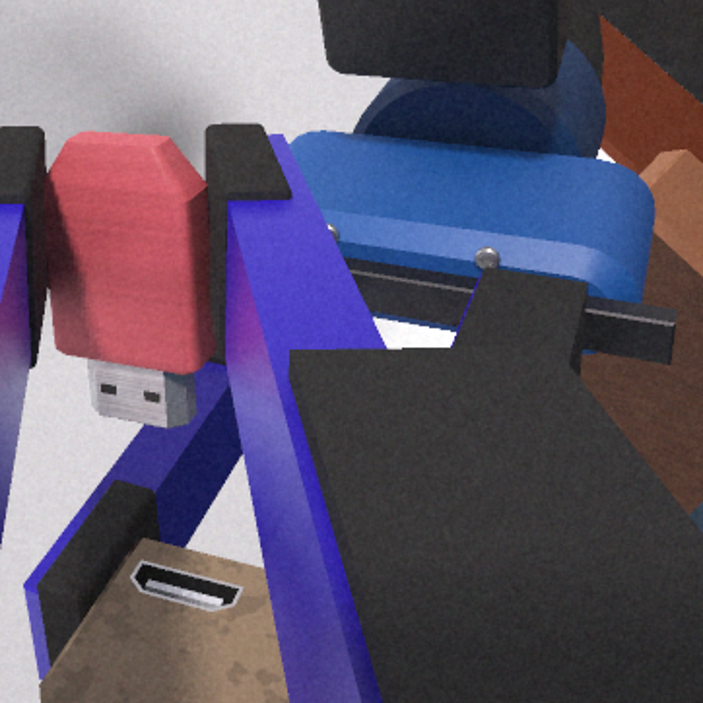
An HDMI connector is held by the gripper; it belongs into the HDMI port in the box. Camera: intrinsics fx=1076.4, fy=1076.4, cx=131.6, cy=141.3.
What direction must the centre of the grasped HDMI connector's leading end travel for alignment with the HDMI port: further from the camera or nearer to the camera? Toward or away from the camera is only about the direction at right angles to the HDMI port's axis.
Further
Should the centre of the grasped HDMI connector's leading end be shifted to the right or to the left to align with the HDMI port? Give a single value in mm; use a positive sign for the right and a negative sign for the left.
4.9
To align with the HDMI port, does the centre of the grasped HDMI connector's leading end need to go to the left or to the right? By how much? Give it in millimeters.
4.9 mm right
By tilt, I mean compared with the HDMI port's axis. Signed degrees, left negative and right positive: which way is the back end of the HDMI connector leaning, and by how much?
-1.9°
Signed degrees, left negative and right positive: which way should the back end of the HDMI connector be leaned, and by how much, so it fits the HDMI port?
+1.9°
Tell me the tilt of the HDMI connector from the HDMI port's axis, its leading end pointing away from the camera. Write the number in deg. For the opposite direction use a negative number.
-0.8
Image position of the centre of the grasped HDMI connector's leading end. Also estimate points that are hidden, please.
(140, 414)
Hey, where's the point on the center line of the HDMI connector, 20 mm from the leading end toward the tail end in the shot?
(128, 271)
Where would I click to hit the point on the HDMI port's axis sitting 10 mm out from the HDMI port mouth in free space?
(181, 526)
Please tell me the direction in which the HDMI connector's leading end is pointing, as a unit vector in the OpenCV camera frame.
[0.08, 0.96, 0.27]
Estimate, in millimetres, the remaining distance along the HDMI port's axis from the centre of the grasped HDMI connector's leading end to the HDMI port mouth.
28.7 mm
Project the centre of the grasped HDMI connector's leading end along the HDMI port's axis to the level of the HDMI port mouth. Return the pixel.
(148, 598)
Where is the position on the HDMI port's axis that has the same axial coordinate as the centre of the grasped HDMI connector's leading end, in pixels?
(177, 404)
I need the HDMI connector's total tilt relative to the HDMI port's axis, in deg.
2.1
